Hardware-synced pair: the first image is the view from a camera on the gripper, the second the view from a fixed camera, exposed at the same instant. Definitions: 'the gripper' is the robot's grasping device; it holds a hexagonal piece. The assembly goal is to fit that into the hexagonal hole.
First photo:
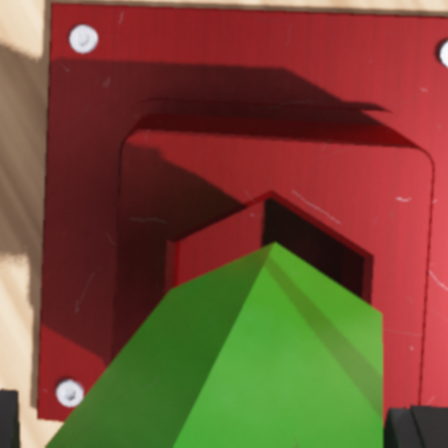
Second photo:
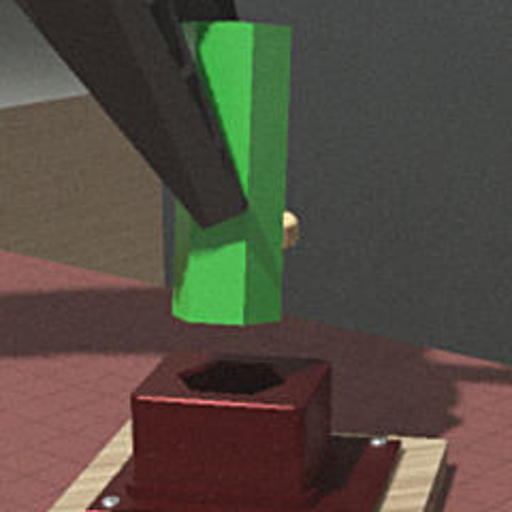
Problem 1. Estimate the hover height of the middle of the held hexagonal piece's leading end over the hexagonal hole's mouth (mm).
15

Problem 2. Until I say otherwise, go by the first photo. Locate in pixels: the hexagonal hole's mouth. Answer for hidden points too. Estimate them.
[265, 304]

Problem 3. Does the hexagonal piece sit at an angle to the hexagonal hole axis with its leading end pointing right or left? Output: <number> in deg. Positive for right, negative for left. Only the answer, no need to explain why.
9

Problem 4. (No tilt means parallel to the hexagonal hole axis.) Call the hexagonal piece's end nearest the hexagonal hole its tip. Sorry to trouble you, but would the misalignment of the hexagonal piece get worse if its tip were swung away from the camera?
Yes

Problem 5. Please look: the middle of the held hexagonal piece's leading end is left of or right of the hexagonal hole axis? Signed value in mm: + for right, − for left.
0

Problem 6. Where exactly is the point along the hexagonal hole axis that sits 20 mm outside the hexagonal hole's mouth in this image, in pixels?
[274, 361]

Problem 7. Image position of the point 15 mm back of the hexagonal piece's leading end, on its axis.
[253, 411]

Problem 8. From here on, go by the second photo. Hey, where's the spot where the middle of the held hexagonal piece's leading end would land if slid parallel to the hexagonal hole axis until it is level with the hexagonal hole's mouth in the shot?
[227, 376]

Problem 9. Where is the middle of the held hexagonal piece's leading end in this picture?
[226, 317]

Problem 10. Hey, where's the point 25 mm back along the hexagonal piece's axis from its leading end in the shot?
[229, 213]

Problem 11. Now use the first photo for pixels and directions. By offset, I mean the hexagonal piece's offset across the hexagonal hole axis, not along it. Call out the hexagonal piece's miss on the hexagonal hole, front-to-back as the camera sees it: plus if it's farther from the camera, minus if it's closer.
+2 mm

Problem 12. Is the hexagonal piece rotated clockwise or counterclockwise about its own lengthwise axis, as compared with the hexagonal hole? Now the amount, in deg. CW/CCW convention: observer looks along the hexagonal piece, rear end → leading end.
1° counterclockwise

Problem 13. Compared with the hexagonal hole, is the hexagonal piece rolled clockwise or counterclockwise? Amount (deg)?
1° counterclockwise

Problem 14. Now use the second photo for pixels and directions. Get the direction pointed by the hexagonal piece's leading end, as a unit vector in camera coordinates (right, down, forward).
[-0.04, 0.97, 0.24]

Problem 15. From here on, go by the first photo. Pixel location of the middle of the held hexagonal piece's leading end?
[270, 360]

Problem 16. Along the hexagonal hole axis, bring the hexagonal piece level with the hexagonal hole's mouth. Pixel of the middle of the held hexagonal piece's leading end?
[264, 318]

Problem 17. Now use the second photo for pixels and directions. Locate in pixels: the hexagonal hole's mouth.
[233, 377]

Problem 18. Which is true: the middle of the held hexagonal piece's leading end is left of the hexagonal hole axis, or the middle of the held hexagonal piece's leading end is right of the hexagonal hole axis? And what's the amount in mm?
2 mm left
